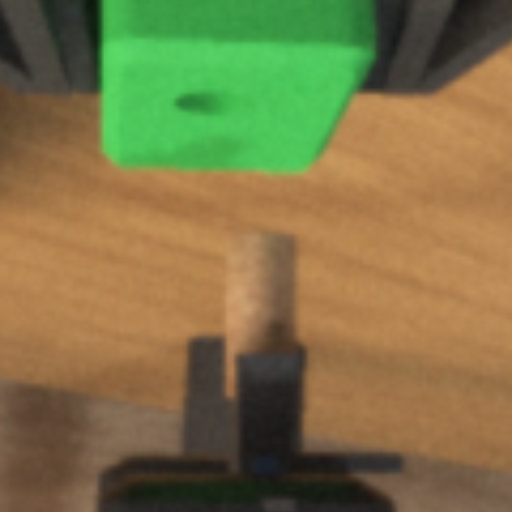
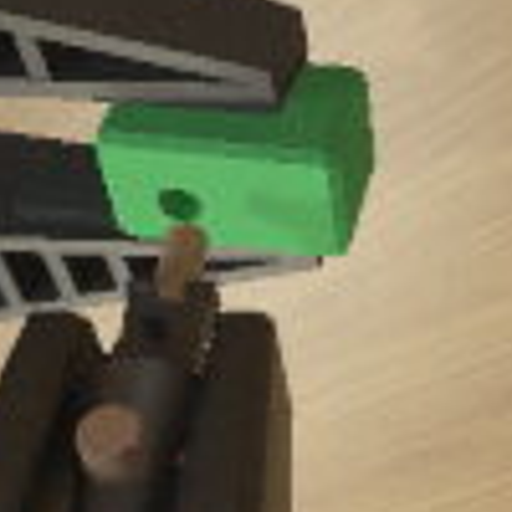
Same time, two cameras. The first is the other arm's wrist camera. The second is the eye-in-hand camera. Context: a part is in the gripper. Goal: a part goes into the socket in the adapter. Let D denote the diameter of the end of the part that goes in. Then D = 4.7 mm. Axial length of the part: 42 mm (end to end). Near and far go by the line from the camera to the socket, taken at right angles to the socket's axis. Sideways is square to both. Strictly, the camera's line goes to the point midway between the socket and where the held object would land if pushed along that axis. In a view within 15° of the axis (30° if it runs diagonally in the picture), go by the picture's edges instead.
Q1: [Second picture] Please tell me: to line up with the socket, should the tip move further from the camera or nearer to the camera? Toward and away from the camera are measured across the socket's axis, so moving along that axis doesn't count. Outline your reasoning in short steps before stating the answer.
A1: The second picture: tip at [187, 236], socket at [179, 205]
The first picture: tip at [262, 234], socket at [214, 103]
Let g be the gap along the axis, d the offset away from the second picture's camera, and s the offset to the right in the second picture
s ≈ 2.1 mm
In the second picture it looks 2.9 mm out along the axis: 0.76 g + 0.65 d - 0.01 s = 2.9
In the first picture it looks 8.9 mm out along the axis: 0.96 g - 0.14 d + 0.25 s = 8.9
Solving: g = 8.0 mm, d = -4.9 mm
Answer: further

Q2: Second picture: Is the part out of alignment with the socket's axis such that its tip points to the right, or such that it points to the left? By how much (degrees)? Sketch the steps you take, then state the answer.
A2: Tip at [187, 236]
30 mm back along its center line: [135, 467]
If it were straight, that would be at [91, 464]
The difference has a component of 41.2 px to the right
At about 10.86 px/mm, that's 41.2 / 10.86 = 3.8 mm
Its back end leans asin(3.8 / 30) = 7° that way, so its tip points to the left
Answer: left, 7 deg

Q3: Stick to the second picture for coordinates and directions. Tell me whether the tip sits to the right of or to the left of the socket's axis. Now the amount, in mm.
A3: right, 2.1 mm
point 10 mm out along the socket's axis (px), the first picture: [213, 251]
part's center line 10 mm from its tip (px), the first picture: [260, 381]
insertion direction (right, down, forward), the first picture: [-0.01, -0.99, 0.17]
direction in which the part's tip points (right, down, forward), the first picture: [0.01, -1.00, 0.03]
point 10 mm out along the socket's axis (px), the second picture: [152, 268]
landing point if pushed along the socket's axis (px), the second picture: [208, 186]
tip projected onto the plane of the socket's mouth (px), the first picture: [262, 121]
